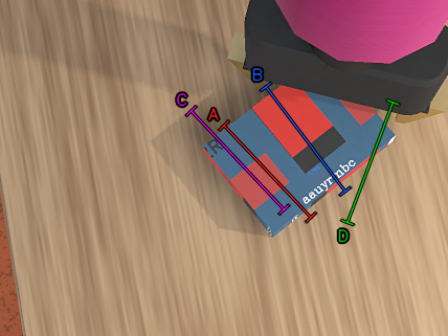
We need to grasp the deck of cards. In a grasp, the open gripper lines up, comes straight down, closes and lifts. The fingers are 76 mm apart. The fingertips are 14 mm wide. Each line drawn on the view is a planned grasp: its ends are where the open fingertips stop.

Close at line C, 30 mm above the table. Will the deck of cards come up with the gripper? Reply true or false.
false
